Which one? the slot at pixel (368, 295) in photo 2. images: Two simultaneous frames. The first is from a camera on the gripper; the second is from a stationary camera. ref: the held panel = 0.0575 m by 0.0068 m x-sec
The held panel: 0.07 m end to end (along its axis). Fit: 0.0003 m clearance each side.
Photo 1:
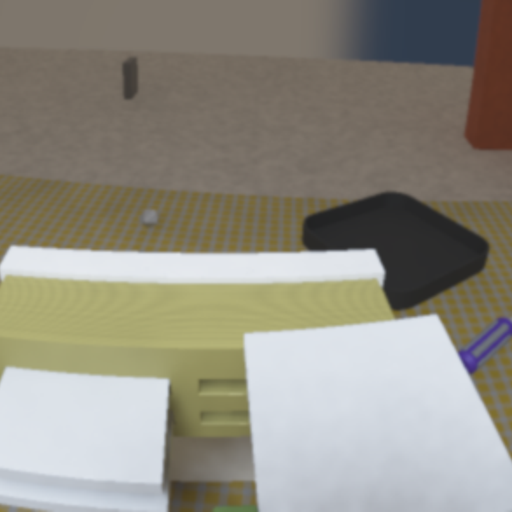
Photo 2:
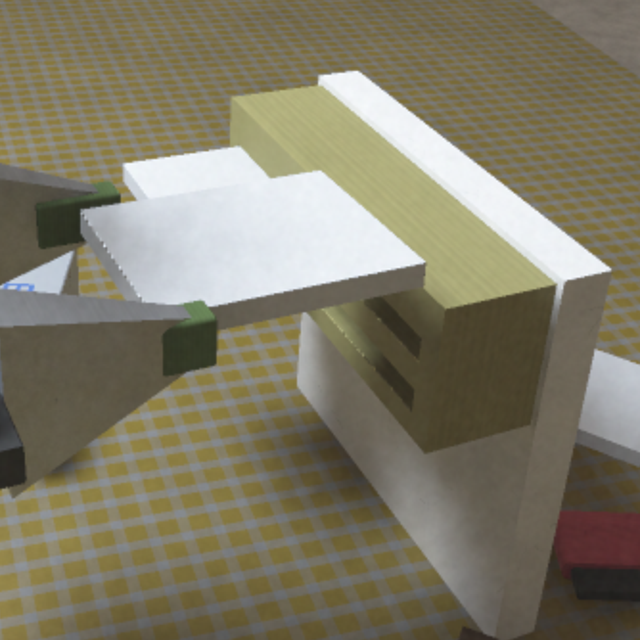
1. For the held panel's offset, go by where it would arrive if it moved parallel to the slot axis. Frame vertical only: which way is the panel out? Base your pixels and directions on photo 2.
Toward the top
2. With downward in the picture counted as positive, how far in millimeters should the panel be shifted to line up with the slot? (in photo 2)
+19.1 mm
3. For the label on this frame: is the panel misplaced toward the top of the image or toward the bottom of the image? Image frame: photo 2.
Top
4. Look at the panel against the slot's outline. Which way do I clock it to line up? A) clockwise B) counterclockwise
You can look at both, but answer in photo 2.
A
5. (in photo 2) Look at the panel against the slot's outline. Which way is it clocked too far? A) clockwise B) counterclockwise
B
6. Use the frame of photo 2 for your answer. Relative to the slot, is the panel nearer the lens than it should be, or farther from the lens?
Nearer
